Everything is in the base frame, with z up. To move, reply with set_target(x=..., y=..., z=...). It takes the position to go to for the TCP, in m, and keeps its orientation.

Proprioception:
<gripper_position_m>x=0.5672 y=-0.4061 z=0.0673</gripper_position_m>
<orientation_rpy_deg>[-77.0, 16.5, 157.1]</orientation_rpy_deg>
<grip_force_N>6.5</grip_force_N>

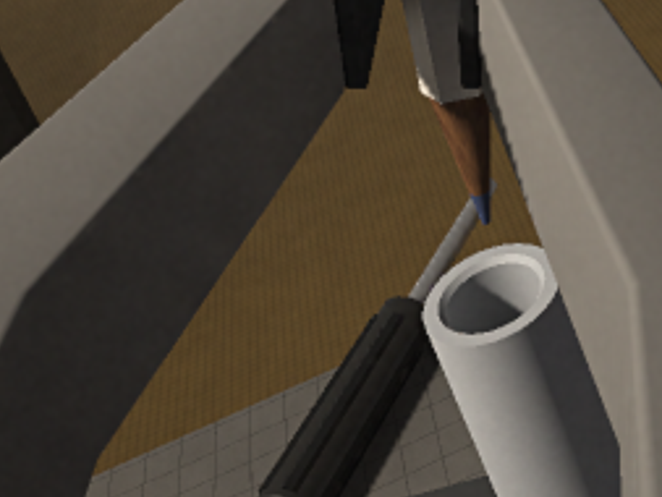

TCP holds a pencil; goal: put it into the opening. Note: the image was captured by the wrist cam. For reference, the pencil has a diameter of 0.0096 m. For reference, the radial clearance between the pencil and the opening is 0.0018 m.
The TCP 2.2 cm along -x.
set_target(x=0.5452, y=-0.4061, z=0.0673)

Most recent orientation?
[-77.0, 16.5, 157.1]
